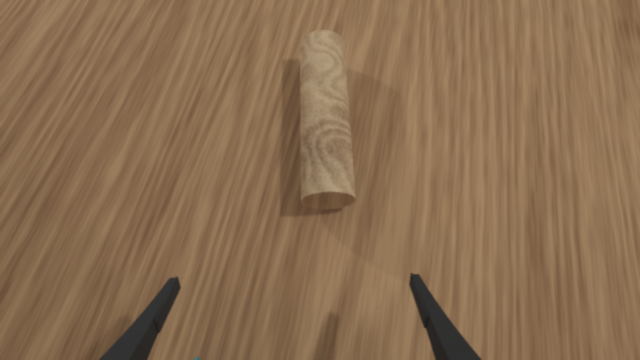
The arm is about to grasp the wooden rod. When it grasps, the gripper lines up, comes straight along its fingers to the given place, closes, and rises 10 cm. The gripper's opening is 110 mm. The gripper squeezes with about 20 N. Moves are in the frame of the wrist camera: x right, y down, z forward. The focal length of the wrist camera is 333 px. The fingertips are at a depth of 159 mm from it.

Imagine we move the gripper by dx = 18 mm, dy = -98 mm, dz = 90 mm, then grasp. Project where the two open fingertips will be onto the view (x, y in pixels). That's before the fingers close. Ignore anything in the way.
[255, 113] and [402, 112]

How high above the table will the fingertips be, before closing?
14 mm

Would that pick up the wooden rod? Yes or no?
Yes

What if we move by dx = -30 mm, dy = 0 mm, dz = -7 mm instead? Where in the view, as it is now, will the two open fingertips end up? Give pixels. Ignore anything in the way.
[107, 286] and [348, 282]
